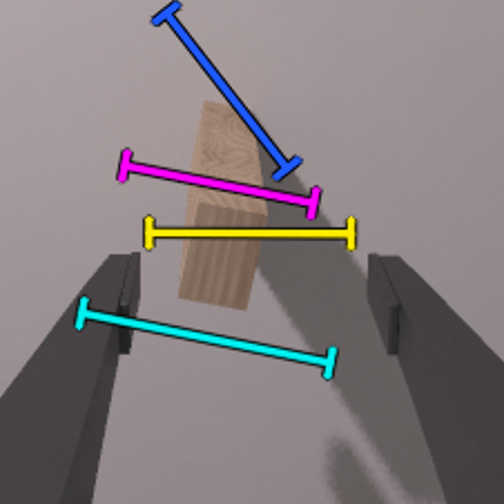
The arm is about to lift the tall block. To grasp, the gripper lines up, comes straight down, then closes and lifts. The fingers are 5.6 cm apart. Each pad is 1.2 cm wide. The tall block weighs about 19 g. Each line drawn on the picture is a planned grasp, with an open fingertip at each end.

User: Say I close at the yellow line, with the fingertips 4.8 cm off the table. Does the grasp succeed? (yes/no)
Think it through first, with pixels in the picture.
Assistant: Open fingertips: (149, 232) and (351, 233)
Way in: clear.
The fingers overlap it by 3.1 cm from their tips.
Width at the pads: 1.8 cm
Once gripped, the pads press on it head-on.
Weight: about 19 g
Center of mass: (221, 186), 1.0 cm horizontally from the middle of where it's gripped
The pads can hold that.
Answer: yes
